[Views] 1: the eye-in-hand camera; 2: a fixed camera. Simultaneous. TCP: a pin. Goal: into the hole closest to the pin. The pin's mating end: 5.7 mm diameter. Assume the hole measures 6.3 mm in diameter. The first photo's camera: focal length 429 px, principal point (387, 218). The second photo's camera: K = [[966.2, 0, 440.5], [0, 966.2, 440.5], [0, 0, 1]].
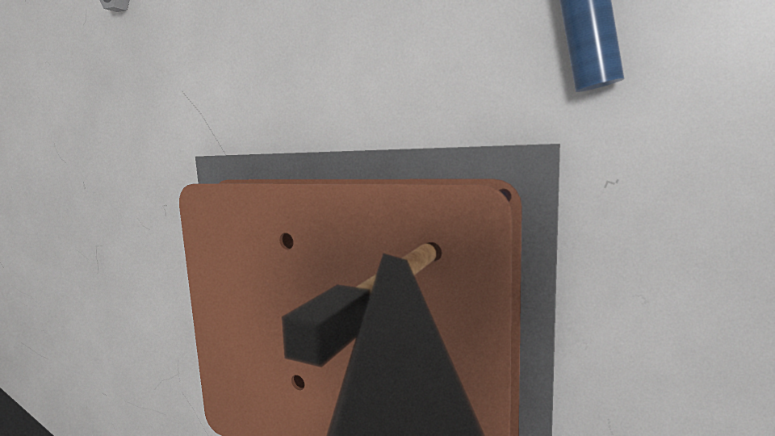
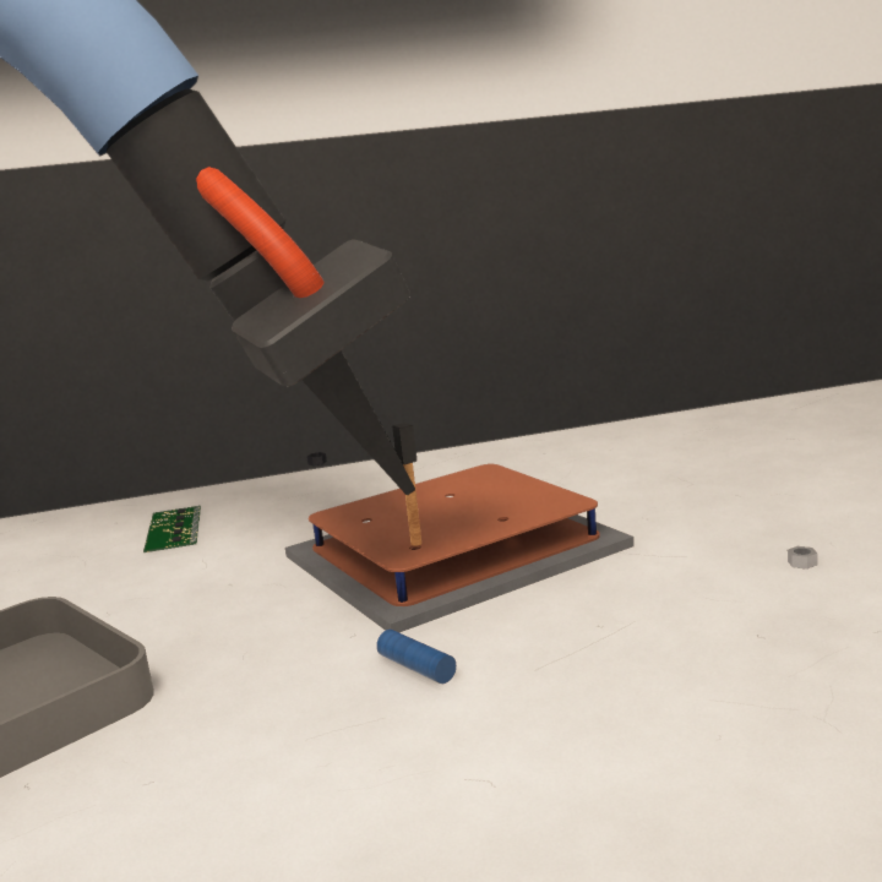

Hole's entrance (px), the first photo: (432, 252)
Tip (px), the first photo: (427, 253)
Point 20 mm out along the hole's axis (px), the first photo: (406, 270)
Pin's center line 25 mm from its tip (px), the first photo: (392, 277)
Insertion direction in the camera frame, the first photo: [0.43, -0.17, 0.89]
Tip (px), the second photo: (416, 543)
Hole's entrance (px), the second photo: (415, 547)
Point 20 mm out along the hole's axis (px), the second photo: (410, 511)
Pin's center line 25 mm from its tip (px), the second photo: (411, 498)
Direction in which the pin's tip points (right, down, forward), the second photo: [0.10, 0.96, 0.27]
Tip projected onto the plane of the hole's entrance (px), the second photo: (416, 547)
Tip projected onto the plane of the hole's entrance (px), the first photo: (429, 251)
